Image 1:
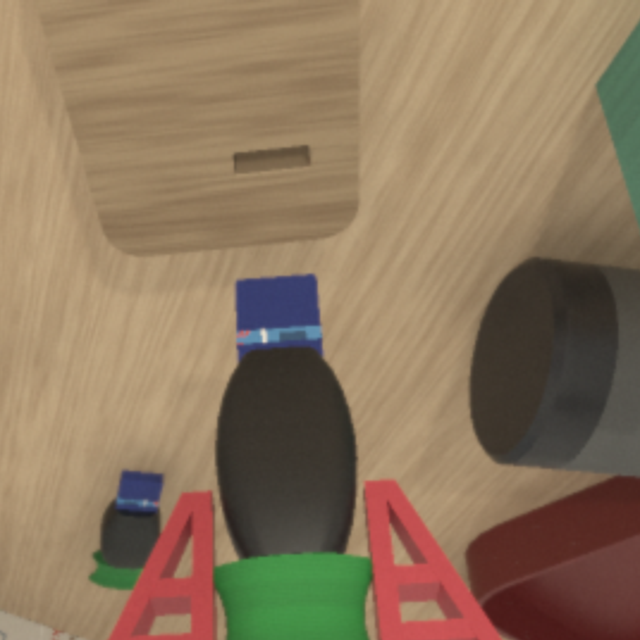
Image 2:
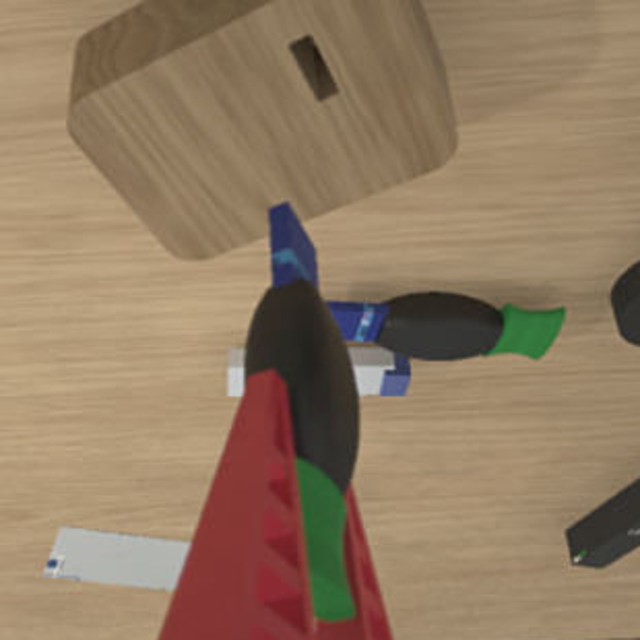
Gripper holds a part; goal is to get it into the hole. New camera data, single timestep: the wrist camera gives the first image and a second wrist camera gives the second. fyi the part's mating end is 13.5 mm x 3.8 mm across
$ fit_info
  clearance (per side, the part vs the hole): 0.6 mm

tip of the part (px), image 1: (276, 284)
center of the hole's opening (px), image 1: (271, 160)
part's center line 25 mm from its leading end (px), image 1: (282, 403)
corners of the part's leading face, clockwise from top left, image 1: (236, 279), (314, 273), (314, 289), (238, 294)
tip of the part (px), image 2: (293, 228)
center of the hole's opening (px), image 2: (315, 69)
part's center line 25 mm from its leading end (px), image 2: (299, 338)
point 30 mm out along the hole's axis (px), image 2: (324, 178)
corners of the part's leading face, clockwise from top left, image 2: (269, 207), (287, 200), (315, 247), (297, 253)
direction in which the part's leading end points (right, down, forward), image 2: [-0.02, -0.88, 0.47]
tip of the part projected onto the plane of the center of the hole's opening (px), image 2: (284, 85)
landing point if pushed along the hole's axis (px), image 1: (267, 130)
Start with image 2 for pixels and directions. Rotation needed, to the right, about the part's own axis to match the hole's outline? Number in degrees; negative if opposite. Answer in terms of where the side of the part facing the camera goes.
-1.7
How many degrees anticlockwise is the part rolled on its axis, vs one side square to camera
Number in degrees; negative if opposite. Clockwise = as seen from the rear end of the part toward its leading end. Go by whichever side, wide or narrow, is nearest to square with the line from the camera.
20.8
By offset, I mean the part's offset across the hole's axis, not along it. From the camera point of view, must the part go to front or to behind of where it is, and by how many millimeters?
To front, 3 mm
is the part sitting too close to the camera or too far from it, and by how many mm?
too far from the camera, 3 mm
